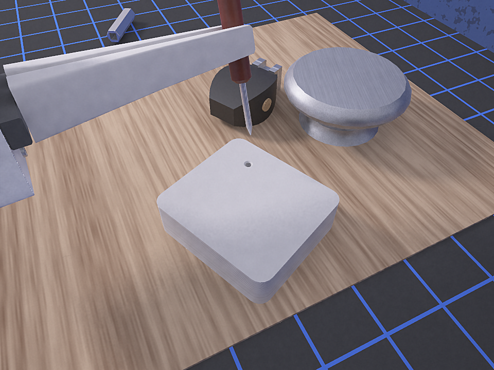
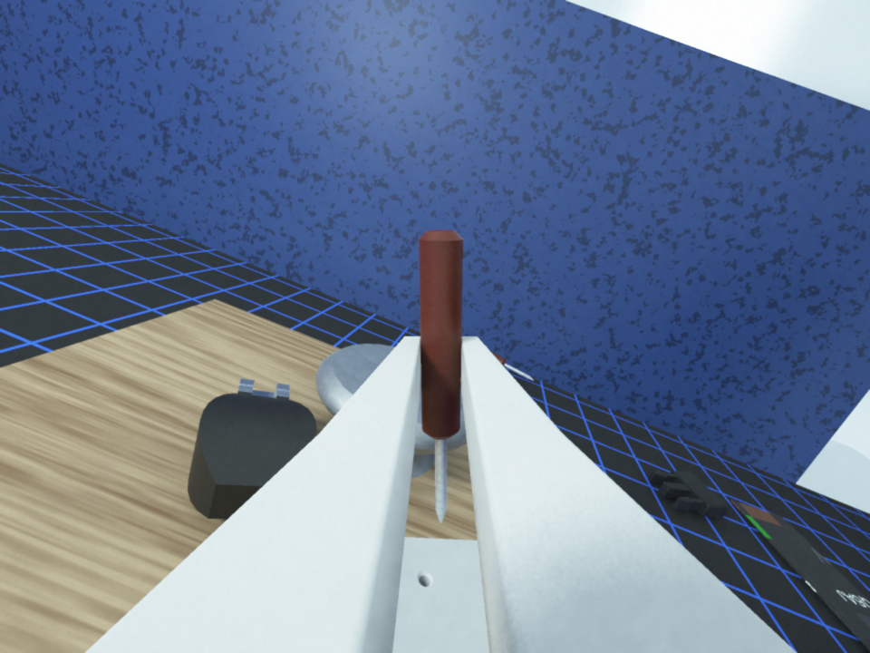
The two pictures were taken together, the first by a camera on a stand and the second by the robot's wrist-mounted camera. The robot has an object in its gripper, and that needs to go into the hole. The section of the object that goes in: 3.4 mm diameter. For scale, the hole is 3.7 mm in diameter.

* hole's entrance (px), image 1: (248, 163)
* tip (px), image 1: (250, 135)
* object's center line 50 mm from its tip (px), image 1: (235, 42)
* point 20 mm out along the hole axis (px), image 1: (248, 138)
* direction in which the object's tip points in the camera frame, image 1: [0.15, 0.85, 0.50]
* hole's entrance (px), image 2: (425, 579)
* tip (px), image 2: (440, 522)
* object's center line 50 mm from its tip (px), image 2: (440, 367)
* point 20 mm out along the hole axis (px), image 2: (447, 531)
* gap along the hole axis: 19.7 mm
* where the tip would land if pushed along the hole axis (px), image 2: (419, 569)
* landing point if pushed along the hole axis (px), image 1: (250, 159)
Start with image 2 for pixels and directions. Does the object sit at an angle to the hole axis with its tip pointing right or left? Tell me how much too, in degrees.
right, 19.8°
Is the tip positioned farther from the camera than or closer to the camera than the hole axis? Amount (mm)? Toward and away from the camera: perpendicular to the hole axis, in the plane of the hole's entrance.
farther, 2.1 mm
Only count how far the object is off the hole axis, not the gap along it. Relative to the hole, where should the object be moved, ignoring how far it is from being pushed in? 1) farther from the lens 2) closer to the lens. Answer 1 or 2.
2
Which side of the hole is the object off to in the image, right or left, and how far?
Left, 2.9 mm
